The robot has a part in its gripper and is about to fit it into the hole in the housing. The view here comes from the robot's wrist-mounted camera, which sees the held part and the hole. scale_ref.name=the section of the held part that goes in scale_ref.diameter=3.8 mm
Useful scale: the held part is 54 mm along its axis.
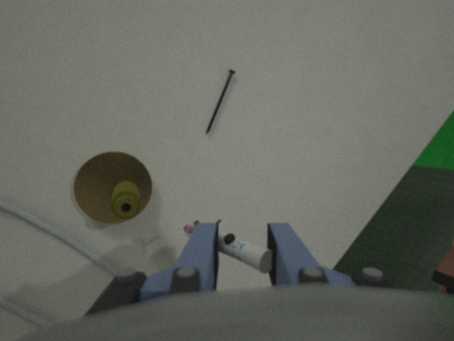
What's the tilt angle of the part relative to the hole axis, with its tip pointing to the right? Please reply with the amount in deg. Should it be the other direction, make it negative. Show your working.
Tip at [186, 228]
50 mm back along its center line: [259, 258]
If it were straight, that would be at [214, 272]
The difference has a component of 49.8 px to the right
At about 2.74 px/mm, that's 49.8 / 2.74 = 18.2 mm
Its tail end leans asin(18.2 / 50) = 21° that way, so its tip points to the left
So: -21
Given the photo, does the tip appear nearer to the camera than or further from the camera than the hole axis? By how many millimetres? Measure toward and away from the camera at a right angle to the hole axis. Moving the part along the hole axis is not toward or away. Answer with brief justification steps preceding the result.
Tip at [186, 228], hole at [126, 207]
Gap along the axis ≈ 11.5 mm
Pushed straight in, it lands at [182, 221]
Its miss has a component of 32.4 px further from the camera
Scale that way ≈ 1.84 px/mm
Offset = 32.4 / 1.84 = 17.6 mm
So: 17.6 mm further
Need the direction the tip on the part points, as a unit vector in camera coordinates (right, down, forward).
[-0.67, -0.09, 0.74]
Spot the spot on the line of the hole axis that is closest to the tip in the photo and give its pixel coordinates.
[126, 213]
